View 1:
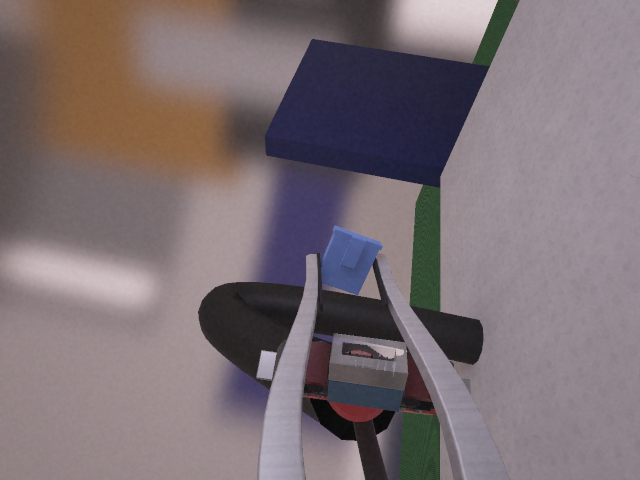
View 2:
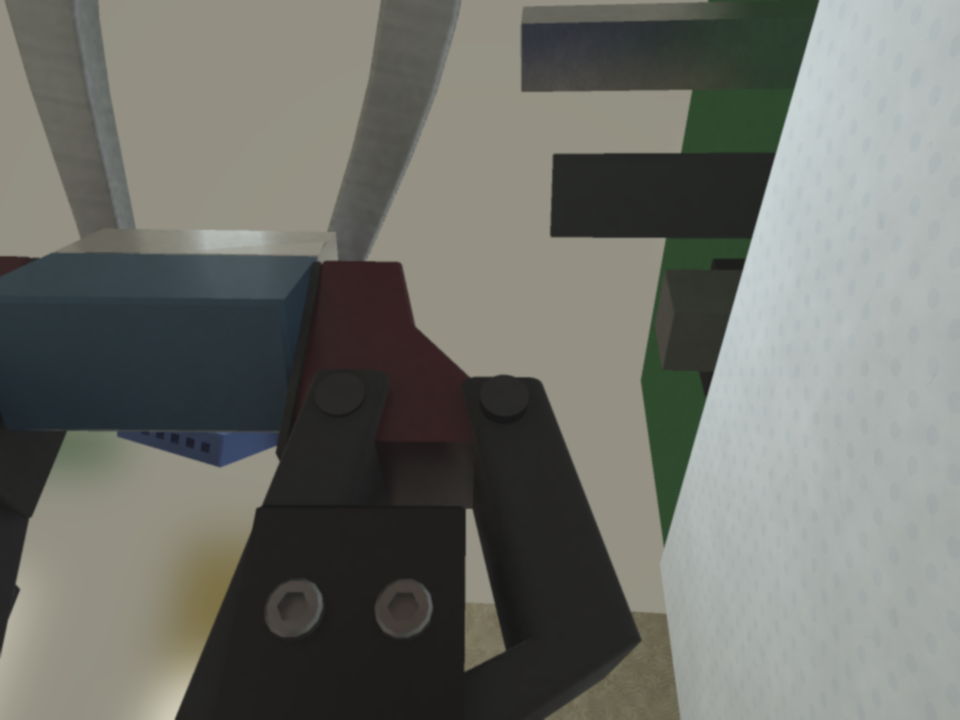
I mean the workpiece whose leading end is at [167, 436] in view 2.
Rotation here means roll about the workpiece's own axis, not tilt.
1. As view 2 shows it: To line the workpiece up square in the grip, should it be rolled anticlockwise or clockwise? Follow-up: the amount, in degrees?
1 degree clockwise
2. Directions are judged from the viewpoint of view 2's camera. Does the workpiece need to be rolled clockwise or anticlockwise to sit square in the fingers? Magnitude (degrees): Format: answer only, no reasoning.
1 degree clockwise
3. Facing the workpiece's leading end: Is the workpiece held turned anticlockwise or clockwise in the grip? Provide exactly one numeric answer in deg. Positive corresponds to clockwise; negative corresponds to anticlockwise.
-1
